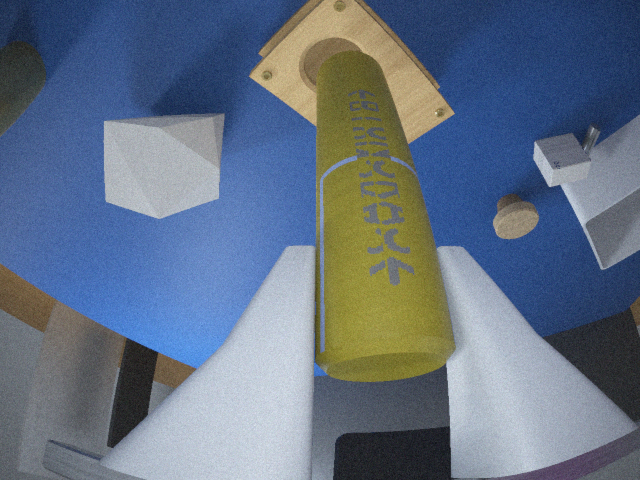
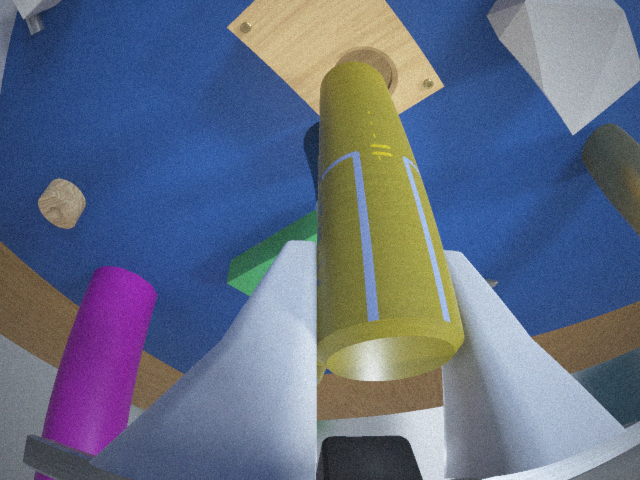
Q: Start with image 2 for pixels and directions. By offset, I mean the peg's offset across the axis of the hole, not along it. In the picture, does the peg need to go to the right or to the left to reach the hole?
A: It needs to go to the right.
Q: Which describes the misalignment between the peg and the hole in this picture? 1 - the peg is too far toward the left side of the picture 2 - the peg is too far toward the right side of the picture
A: 1
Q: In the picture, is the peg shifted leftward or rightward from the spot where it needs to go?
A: It's shifted leftward.
